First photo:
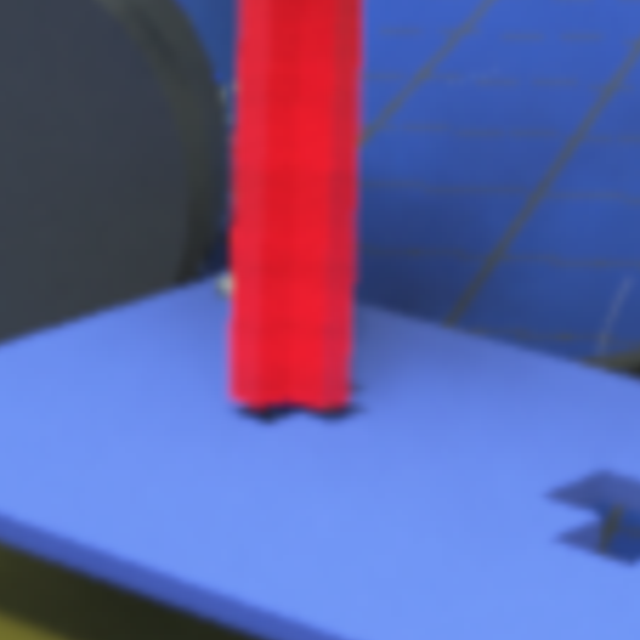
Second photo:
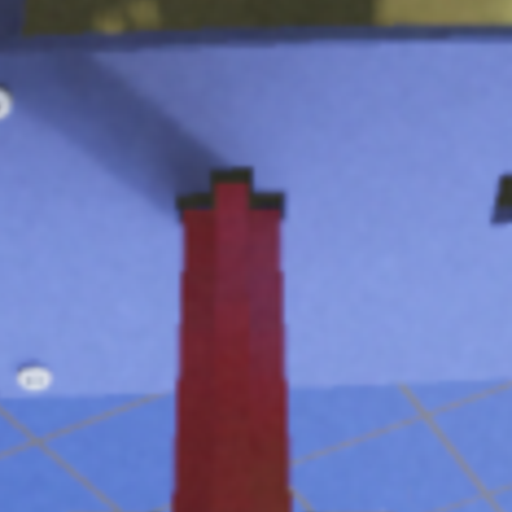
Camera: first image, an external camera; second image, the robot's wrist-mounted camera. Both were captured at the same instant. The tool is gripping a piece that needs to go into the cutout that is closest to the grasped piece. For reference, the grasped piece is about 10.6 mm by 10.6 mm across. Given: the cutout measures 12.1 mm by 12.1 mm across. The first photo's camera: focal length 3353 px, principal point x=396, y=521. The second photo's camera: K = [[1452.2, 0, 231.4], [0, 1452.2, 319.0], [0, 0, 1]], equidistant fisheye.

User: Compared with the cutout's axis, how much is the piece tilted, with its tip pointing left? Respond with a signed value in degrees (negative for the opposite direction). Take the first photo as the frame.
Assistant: +3

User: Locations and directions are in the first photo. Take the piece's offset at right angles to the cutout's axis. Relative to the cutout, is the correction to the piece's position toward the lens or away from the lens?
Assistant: Away from the lens

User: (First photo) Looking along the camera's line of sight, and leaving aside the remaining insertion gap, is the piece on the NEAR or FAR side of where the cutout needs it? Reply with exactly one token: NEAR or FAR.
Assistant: NEAR

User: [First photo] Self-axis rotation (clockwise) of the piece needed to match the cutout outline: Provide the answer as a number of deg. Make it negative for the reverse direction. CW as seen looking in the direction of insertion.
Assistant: 0

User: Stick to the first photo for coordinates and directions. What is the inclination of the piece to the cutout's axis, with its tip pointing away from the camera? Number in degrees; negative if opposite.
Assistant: -7

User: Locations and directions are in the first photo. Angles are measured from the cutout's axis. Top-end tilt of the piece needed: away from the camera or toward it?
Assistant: The top end needs tilting 7° toward the camera.
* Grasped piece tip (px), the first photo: x=287, y=393
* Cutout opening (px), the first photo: x=299, y=400
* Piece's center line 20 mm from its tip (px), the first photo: x=296, y=153
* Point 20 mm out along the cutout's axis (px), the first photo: x=295, y=166
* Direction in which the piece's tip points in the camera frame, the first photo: [-0.04, 0.97, 0.24]
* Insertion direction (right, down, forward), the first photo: [0.01, 0.93, 0.37]
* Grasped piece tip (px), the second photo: x=231, y=222
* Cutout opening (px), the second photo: x=231, y=207
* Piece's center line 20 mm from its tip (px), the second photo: x=231, y=348
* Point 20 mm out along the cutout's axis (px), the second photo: x=241, y=350
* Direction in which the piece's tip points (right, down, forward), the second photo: [0.00, -0.67, 0.74]
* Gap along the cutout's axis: 0.9 mm
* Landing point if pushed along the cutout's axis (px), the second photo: x=231, y=216
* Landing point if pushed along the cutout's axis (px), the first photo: x=288, y=404

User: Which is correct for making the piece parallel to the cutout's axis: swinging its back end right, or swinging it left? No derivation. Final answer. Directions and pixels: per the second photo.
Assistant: Right

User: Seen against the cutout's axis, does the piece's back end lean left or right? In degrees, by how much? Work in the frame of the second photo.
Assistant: 3° left
